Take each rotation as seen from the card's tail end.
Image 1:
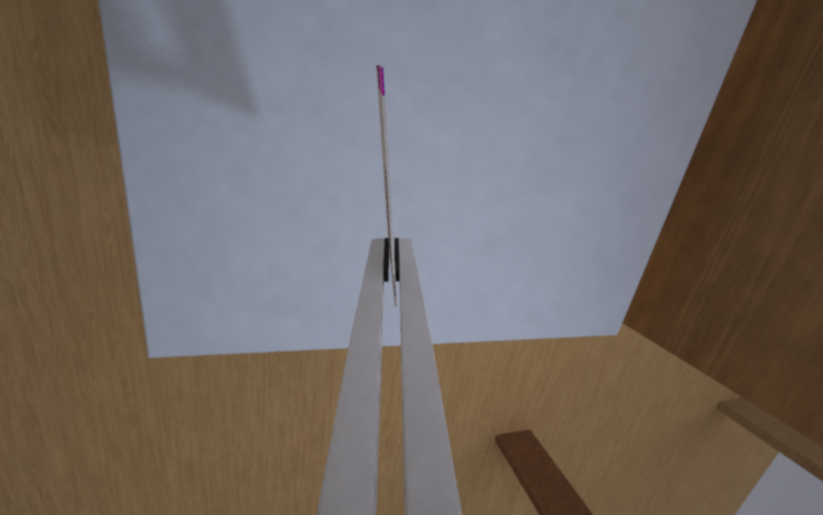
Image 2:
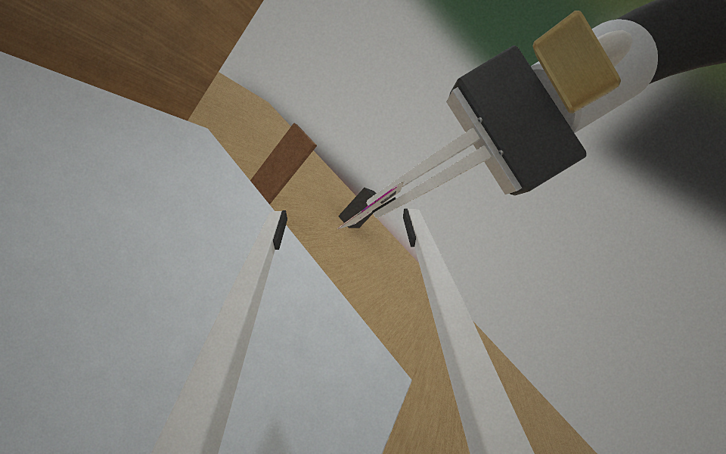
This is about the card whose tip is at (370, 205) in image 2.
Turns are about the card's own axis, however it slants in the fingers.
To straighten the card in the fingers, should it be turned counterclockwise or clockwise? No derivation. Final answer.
counterclockwise
